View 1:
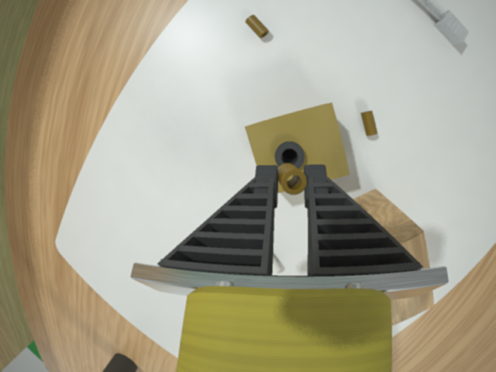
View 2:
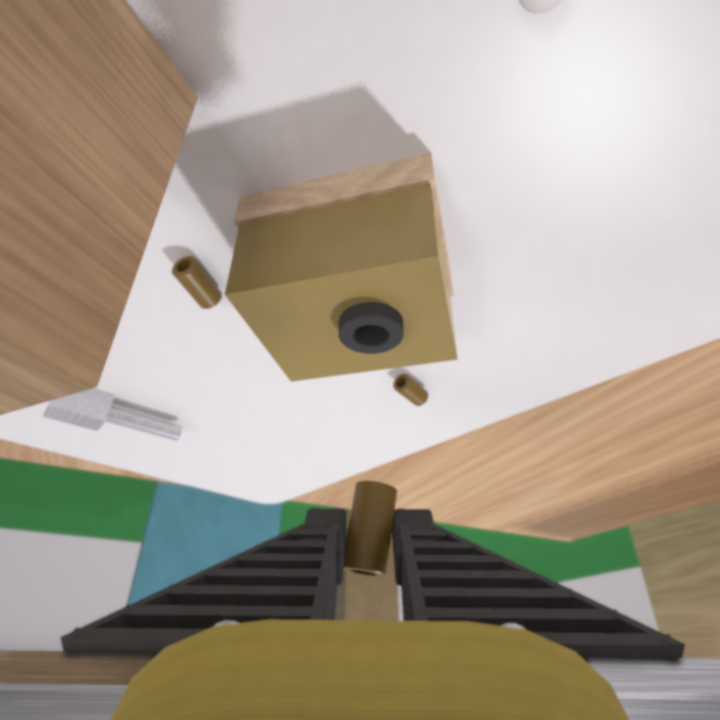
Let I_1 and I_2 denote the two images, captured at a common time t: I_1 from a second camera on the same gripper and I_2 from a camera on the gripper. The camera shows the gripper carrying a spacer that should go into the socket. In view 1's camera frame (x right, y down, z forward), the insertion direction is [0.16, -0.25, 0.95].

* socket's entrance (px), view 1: x=289, y=156
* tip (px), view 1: x=287, y=174
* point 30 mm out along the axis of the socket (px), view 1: x=289, y=165
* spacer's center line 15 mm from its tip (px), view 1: x=292, y=180
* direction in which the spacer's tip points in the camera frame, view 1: [0.00, -0.21, 0.98]
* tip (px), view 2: x=376, y=487
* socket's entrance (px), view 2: x=370, y=336
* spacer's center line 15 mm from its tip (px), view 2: x=366, y=554
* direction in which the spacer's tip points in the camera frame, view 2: [0.17, -0.85, 0.51]
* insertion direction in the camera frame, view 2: [0.01, -0.84, 0.55]
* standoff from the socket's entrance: 45 mm
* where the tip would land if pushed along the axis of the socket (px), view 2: x=375, y=333
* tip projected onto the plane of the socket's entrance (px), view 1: x=287, y=159

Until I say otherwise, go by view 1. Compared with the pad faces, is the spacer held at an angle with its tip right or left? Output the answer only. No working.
left

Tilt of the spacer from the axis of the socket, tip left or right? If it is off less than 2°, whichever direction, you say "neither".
left

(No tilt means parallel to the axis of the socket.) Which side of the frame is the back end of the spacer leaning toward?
Right

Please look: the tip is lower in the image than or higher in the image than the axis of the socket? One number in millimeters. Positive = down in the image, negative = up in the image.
2

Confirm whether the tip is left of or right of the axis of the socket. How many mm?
left, 1 mm

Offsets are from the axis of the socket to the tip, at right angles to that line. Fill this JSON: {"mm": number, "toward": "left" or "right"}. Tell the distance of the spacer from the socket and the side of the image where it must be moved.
{"mm": 1, "toward": "right"}
